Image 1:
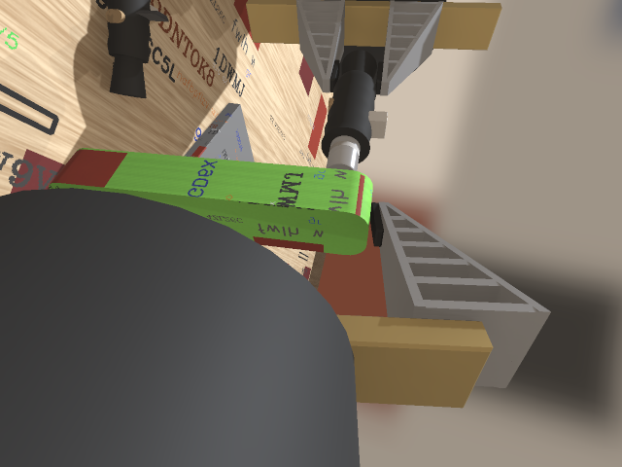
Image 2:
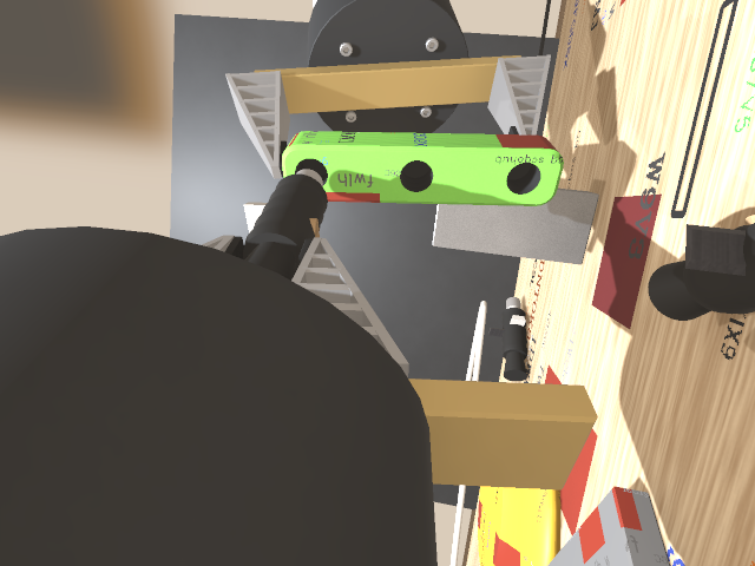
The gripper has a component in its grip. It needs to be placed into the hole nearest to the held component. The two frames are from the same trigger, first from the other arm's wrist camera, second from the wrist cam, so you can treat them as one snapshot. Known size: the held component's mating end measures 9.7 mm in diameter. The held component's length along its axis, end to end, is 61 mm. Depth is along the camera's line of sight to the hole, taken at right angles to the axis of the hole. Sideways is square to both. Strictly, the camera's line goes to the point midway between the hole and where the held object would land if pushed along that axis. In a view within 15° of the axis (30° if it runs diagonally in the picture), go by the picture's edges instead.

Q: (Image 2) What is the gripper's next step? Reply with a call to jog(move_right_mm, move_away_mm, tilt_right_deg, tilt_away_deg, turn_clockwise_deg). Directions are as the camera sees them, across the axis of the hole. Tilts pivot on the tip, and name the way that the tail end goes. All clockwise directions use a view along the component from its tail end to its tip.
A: jog(-0.2, -0.3, 0, 0, 0)
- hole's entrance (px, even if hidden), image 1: (338, 189)
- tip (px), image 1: (340, 175)
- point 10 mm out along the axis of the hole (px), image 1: (342, 165)
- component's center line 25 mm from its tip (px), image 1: (349, 123)
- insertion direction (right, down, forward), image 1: [-0.17, 0.81, -0.56]
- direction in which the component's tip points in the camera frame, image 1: [-0.17, 0.81, -0.56]
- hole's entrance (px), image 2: (311, 174)
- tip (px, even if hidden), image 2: (308, 182)
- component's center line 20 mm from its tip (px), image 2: (296, 210)
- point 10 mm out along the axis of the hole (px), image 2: (306, 186)
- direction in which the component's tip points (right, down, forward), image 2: [0.05, -0.59, 0.81]
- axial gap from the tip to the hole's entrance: 6.2 mm
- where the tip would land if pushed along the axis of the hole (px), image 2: (311, 175)
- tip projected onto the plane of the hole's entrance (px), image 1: (337, 189)
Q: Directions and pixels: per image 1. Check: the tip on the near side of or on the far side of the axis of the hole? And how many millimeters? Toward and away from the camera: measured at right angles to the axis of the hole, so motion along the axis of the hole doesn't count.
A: 0.4 mm to the far side
